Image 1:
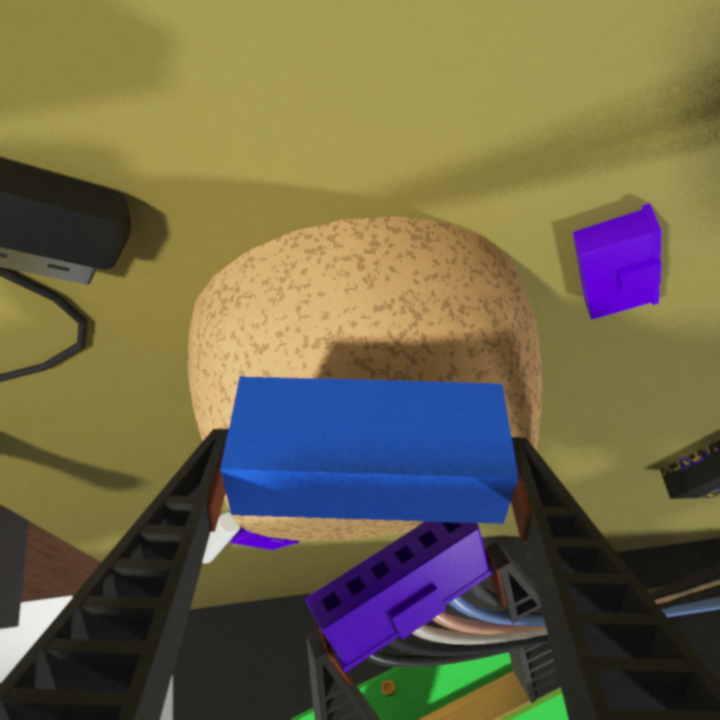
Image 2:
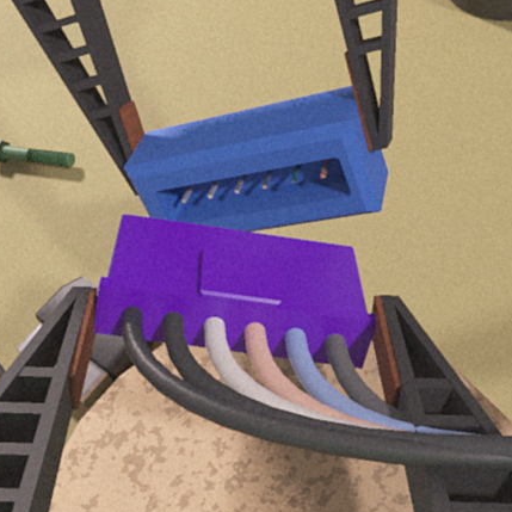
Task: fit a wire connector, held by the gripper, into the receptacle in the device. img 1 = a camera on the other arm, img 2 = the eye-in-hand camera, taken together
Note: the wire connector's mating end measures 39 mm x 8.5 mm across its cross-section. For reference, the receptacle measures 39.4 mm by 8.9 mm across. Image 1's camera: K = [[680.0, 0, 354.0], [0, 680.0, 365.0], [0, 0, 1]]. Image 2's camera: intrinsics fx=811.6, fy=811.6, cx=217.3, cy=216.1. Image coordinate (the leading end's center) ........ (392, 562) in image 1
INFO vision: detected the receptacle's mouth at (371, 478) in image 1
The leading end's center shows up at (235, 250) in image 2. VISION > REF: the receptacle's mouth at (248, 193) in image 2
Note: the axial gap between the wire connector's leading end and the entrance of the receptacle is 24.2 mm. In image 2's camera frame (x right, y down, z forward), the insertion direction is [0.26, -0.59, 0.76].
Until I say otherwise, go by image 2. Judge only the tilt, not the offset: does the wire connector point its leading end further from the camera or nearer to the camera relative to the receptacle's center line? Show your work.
Leading end at (235, 250)
20 mm back along its center line: (234, 326)
If it were straight, that would be at (202, 333)
The difference has a component of 15.7 px nearer to the camera
At about 4.61 px/mm, that's 15.7 / 4.61 = 3.4 mm
Its tail end leans asin(3.4 / 20) = 10° that way, so its leading end points further from the camera
So: further
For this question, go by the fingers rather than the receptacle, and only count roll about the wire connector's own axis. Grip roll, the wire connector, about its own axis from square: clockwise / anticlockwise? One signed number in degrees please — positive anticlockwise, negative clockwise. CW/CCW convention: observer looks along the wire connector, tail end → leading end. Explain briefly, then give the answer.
Across its leading end, its midline runs from (119, 233) to (349, 266)
Square in the fingers, that would run from (119, 247) to (351, 253)
So it's rolled about 8° clockwise
So: -8
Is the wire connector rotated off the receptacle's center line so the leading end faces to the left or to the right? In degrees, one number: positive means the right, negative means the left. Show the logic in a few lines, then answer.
Leading end at (235, 250)
20 mm back along its center line: (234, 326)
If it were straight, that would be at (202, 333)
The difference has a component of 26.9 px to the right
At about 6.78 px/mm, that's 26.9 / 6.78 = 4.0 mm
Its tail end leans asin(4.0 / 20) = 12° that way, so its leading end points to the left
So: -12
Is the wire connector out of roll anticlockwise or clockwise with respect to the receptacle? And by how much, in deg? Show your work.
Across its leading end, its midline runs from (119, 233) to (349, 266)
Matched to the receptacle, that would run from (129, 283) to (347, 215)
So it's rolled about 30° clockwise
So: clockwise, 30°
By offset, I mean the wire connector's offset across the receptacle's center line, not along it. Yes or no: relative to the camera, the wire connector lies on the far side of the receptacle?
No
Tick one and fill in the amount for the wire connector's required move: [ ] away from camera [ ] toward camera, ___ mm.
Away from camera, 6.6 mm
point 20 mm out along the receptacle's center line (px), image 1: (368, 533)
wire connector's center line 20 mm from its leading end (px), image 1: (410, 604)
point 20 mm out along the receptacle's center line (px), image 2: (222, 258)
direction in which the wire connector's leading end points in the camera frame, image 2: [0.02, -0.52, 0.85]
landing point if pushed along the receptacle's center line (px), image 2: (266, 171)
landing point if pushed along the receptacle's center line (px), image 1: (399, 497)
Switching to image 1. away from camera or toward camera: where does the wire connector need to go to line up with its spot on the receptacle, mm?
away from camera, 3.9 mm
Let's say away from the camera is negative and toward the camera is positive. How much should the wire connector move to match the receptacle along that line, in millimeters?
-3.9 mm
